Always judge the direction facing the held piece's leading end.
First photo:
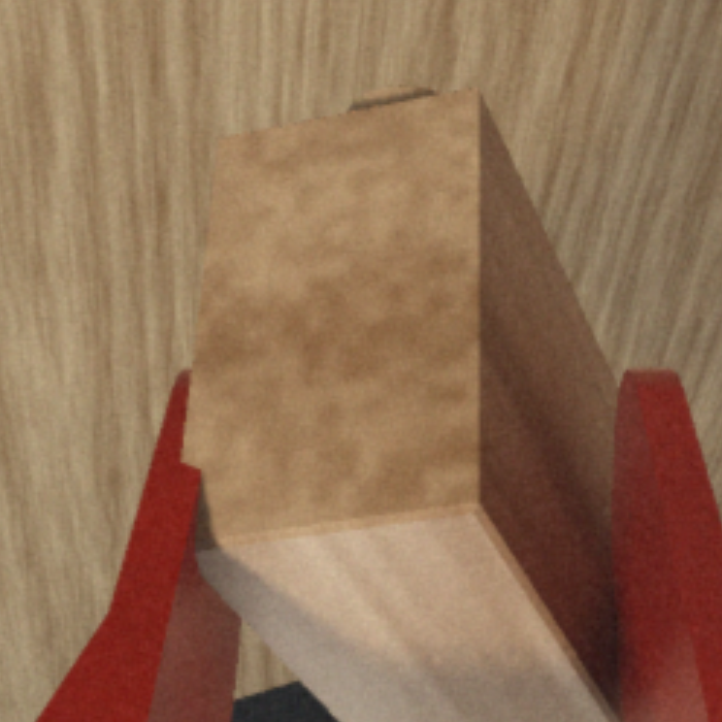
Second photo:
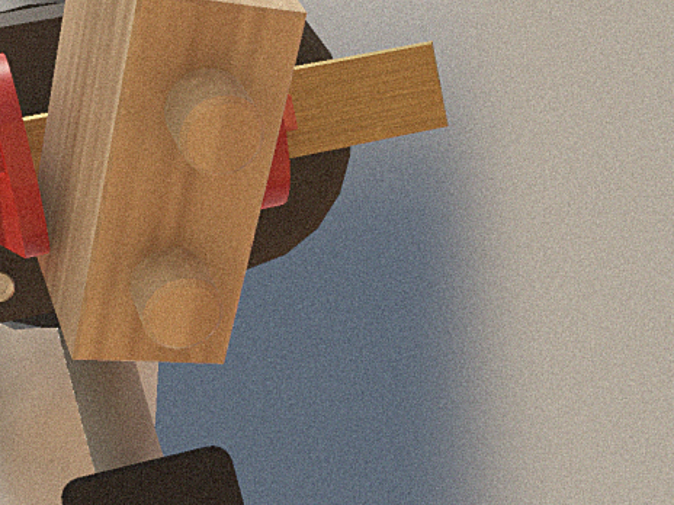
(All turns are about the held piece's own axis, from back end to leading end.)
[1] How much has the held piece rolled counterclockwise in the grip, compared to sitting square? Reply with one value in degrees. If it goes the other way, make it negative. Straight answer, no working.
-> -18
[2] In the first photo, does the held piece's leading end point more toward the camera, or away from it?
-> away
